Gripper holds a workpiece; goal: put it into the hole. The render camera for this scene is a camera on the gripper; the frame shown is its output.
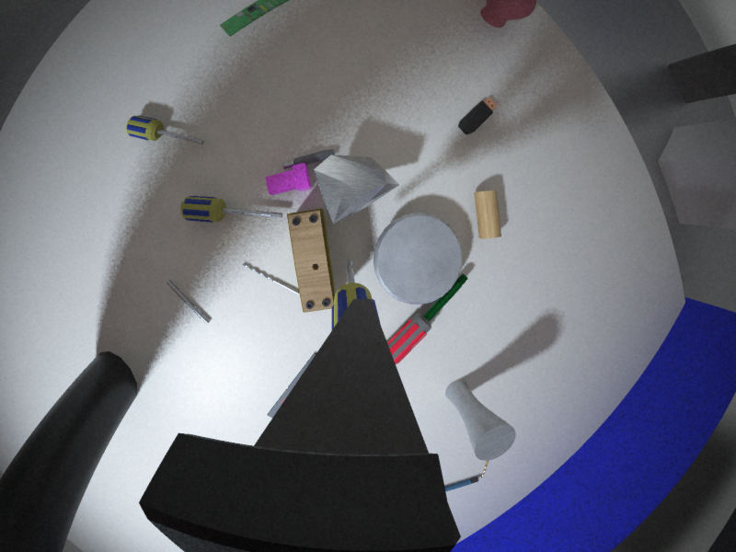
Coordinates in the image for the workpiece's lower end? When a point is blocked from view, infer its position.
(348, 262)
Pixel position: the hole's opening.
(315, 266)
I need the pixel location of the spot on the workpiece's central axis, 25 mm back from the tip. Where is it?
(350, 275)
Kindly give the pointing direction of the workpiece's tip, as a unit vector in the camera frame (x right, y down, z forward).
[-0.09, -0.40, 0.91]
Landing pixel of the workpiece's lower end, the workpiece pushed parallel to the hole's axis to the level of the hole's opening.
(348, 260)
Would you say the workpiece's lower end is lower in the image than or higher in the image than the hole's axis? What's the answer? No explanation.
Higher
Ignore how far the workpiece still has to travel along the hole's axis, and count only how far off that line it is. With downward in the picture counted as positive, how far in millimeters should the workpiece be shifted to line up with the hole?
+4.0 mm
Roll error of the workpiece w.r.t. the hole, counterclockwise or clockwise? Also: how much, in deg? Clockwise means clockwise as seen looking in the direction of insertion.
Can't tell exactly from this view: probably between 11° clockwise and 27° counterclockwise. I'd look again from closer, or from another side.
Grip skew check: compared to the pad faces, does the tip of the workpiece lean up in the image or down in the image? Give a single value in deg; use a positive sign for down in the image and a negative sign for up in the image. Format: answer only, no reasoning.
-3
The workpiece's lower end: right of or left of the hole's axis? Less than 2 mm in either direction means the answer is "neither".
Right
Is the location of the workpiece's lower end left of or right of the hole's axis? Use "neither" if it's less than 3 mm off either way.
Right
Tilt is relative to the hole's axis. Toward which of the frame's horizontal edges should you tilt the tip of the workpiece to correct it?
Toward the bottom edge
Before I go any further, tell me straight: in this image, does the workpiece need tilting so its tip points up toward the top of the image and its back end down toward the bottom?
No
